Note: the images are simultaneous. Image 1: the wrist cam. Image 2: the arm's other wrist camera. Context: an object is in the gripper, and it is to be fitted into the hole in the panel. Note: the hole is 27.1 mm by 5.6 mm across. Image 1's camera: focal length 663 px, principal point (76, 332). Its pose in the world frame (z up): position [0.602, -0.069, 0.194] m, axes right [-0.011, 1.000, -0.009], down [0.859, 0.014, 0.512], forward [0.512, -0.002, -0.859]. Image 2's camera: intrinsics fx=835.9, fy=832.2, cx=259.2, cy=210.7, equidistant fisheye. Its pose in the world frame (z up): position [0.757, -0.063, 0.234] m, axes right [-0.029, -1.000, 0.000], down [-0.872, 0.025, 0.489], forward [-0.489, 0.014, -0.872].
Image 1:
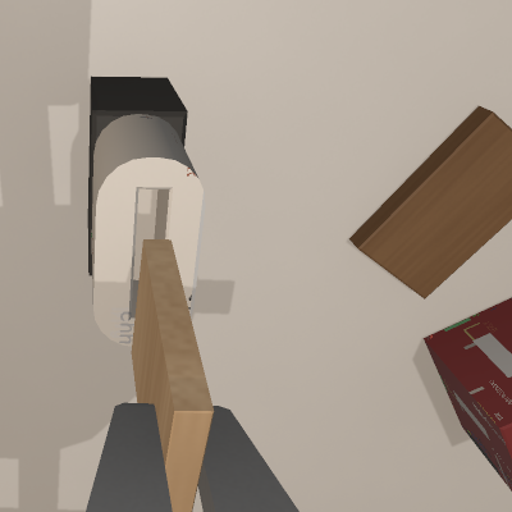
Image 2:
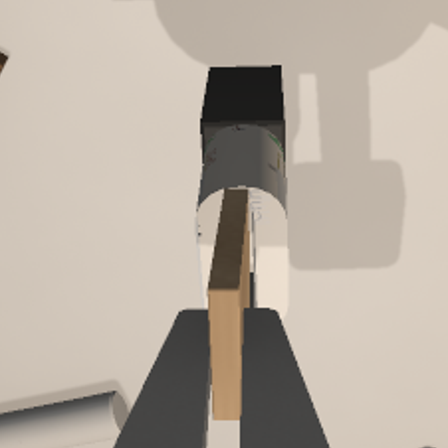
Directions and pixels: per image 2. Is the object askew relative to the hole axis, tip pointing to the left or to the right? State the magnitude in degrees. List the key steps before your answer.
Tip at (237, 244)
30 mm back along its center line: (230, 313)
If it were straight, that would be at (234, 328)
The difference has a component of 4.5 px to the left
At about 5.39 px/mm, that's 4.5 / 5.39 = 0.8 mm
Its rear end leans asin(0.8 / 30) = 2° that way, so its tip points to the right
So: Right, 2°
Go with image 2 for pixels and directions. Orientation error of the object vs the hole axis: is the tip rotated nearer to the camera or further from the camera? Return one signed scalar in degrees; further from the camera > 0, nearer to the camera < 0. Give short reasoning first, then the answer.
If it were straight, the object would be seen about 32° from end-on
It's seen about 25° from end-on
Its rear end leans 32 - 25 = 7° nearer to the camera, so its tip points further from the camera
So: 7
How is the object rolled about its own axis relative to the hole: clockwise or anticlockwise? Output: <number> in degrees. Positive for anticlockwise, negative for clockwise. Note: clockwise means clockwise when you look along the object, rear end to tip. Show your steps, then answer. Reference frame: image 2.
Across its tip, its midline runs from (225, 244) to (249, 244)
Matched to the hole, that would run from (225, 245) to (249, 244)
So it's rolled about 1° clockwise
So: -1
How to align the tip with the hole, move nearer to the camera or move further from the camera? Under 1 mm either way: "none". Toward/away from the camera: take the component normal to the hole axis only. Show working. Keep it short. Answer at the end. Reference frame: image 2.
Image 2: tip at (237, 244), hole at (241, 266)
Image 1: tip at (149, 299), hole at (149, 258)
Let g be the gap along the axis, d the offset away from image 2's camera, and s the offset to the right in image 2
s ≈ -0.9 mm
In image 2 it looks -4.7 mm out along the axis: 0.55 g + 0.84 d = -4.7
In image 1 it looks 7.8 mm out along the axis: 0.42 g - 0.86 d - 0.29 s = 7.8
Solving: g = 2.8 mm, d = -7.4 mm
So: Further
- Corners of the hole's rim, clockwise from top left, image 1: (138, 189), (169, 190), (158, 319), (131, 319)
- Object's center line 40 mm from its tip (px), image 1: (176, 452)
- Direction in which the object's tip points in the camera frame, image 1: [-0.01, -0.60, 0.80]
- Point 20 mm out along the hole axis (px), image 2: (239, 319)
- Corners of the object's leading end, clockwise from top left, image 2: (224, 187), (248, 187), (250, 298), (227, 298)
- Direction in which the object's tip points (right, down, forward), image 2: [0.02, -0.39, 0.92]
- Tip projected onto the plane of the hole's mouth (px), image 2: (237, 238)
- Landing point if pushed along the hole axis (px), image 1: (148, 292)
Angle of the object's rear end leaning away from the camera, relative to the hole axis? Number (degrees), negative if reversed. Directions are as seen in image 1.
6
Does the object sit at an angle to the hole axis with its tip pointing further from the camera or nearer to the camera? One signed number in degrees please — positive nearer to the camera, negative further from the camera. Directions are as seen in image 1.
6
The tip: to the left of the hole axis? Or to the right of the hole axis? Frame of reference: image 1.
Left
